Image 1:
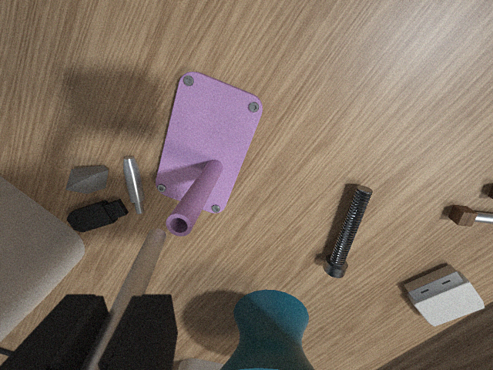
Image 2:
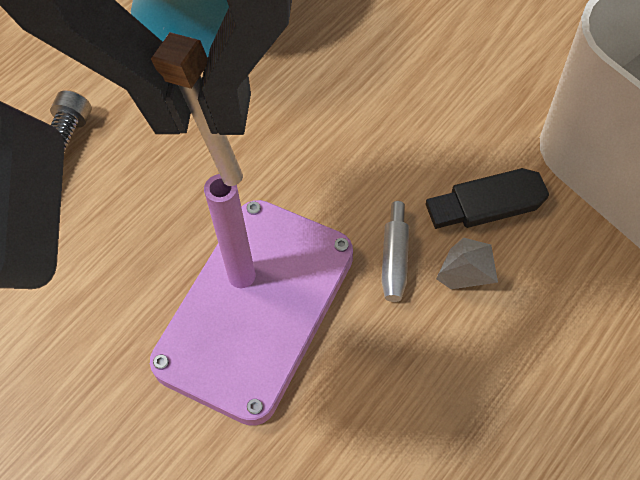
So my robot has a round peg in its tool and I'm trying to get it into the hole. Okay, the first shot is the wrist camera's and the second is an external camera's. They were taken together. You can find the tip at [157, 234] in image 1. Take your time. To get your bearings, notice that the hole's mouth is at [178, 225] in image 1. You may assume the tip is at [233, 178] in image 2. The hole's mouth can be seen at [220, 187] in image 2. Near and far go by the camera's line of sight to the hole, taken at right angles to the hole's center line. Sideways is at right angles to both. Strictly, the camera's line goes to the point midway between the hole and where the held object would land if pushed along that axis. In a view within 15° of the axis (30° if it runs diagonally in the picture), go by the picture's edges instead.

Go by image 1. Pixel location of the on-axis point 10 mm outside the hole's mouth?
[168, 241]

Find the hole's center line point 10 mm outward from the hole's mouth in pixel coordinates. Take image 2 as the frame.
[216, 170]

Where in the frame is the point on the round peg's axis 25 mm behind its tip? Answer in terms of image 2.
[210, 127]

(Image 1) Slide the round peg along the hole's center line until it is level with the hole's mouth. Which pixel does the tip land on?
[166, 222]

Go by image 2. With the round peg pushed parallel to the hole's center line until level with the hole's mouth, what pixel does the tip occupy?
[235, 191]

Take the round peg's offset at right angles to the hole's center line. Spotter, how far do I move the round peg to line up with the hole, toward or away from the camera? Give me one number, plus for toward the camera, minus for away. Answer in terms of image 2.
-2 mm

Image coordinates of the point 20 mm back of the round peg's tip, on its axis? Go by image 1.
[138, 278]

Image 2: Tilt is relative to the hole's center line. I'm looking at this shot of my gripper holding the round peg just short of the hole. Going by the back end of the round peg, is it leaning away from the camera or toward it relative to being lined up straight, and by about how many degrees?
Away from the camera, 5°

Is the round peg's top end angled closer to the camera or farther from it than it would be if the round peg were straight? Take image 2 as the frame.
It's angled farther from the camera.

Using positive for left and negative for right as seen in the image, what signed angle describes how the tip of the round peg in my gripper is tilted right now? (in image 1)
8°

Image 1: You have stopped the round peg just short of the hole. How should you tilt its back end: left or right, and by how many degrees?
Left, 8°

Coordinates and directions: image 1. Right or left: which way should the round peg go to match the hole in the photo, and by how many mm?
Right, 5 mm
